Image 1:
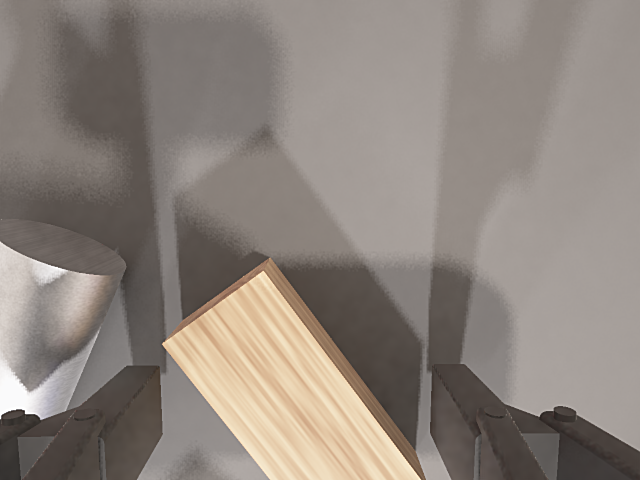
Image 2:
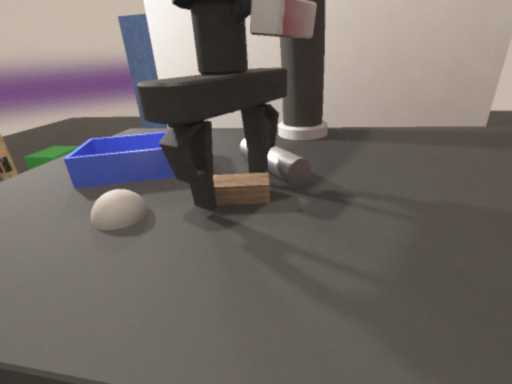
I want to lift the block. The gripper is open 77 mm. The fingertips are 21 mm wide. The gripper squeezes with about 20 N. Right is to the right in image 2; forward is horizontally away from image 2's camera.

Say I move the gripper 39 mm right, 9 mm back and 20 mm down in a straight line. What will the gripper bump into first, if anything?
The solid steel rod
